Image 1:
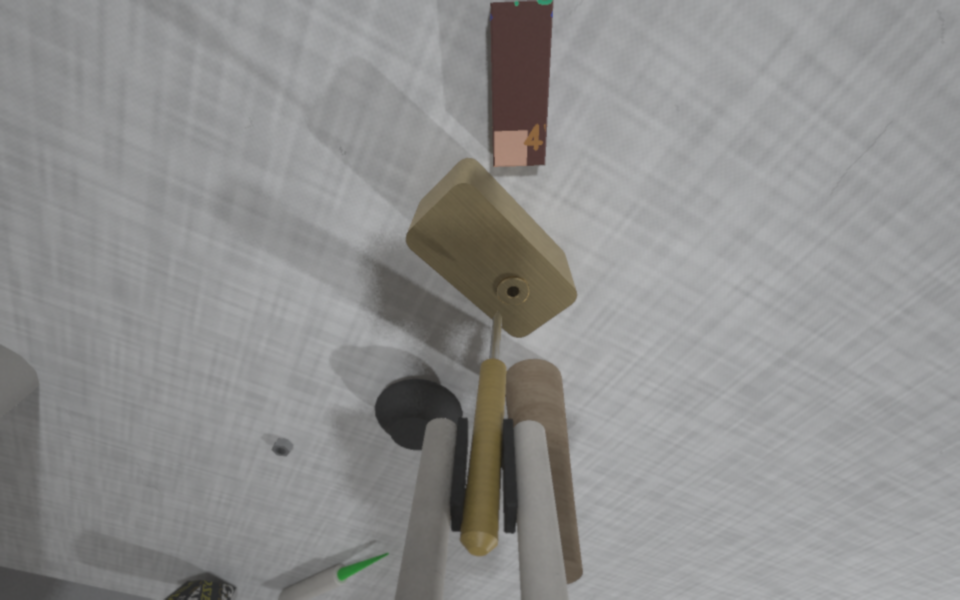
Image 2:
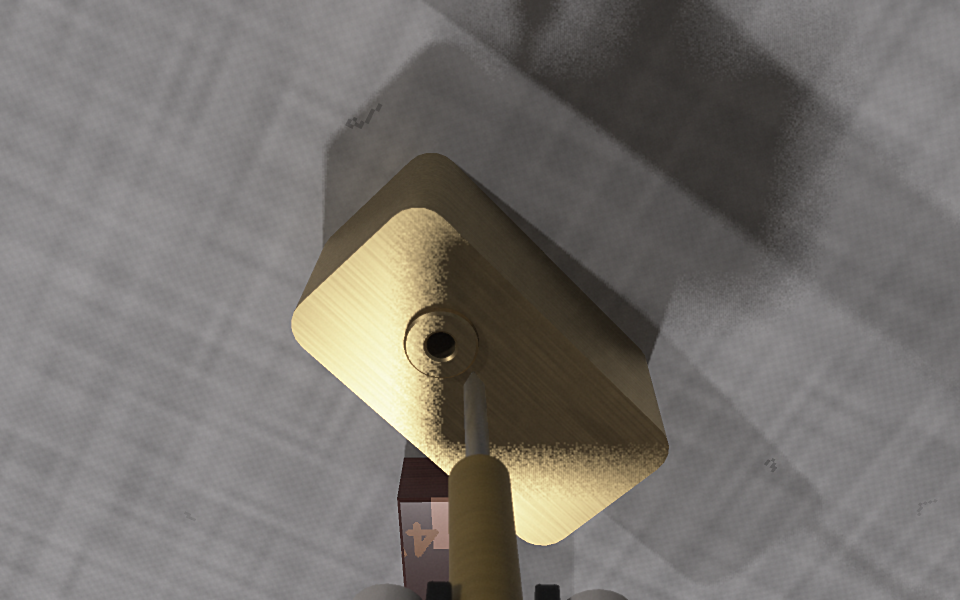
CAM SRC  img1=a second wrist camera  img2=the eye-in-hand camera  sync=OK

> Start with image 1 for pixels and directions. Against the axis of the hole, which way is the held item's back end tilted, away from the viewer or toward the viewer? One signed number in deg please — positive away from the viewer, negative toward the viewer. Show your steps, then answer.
Tip at x=498, y=310
50 mm back along its center line: x=487, y=434
If it were straight, that would be at x=500, y=433
The difference has a component of 1.6 px away from the viewer
At about 2.78 px/mm, that's 1.6 / 2.78 = 0.6 mm
Its back end leans asin(0.6 / 50) = 1° that way, so its tip points toward the viewer
So: +1
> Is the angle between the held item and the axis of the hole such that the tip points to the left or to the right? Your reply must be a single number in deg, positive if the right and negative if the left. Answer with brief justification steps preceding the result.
Tip at x=498, y=310
50 mm back along its center line: x=487, y=434
If it were straight, that would be at x=500, y=433
The difference has a component of 12.5 px to the left
At about 4.23 px/mm, that's 12.5 / 4.23 = 3.0 mm
Its back end leans asin(3.0 / 50) = 3° that way, so its tip points to the right
So: +3
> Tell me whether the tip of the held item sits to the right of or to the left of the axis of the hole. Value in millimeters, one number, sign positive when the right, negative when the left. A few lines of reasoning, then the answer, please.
Tip at x=498, y=310, hole at x=513, y=292
Gap along the axis ≈ 10.0 mm
Pushed straight in, it lands at x=498, y=294
Its miss has a component of 15.1 px to the left
Scale that way ≈ 2.83 px/mm
Offset = 15.1 / 2.83 = 5.3 mm
So: -5.3
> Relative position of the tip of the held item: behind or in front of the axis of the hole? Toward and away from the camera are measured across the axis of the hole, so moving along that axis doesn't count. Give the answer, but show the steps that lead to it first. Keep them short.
Image 1: tip at x=498, y=310, hole at x=513, y=292
Image 2: tip at x=473, y=372, hole at x=440, y=346
Let g be the gap along the axis, d the offset away from image 1's camera, and s the offset to the right in image 1
s ≈ -5.4 mm
In image 1 it looks 5.8 mm out along the axis: 0.54 g + 0.84 d + 0.03 s = 5.8
In image 2 it looks 3.1 mm out along the axis: 0.46 g - 0.87 d + 0.18 s = 3.1
Solving: g = 10.1 mm, d = 0.6 mm
So: Behind
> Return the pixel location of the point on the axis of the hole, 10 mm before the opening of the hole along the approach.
x=514, y=308
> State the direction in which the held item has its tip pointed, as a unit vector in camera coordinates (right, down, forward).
[0.09, -0.57, 0.82]
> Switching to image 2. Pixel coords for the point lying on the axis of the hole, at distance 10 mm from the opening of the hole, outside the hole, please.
x=436, y=378
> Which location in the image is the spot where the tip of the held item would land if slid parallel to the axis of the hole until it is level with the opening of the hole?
x=475, y=341
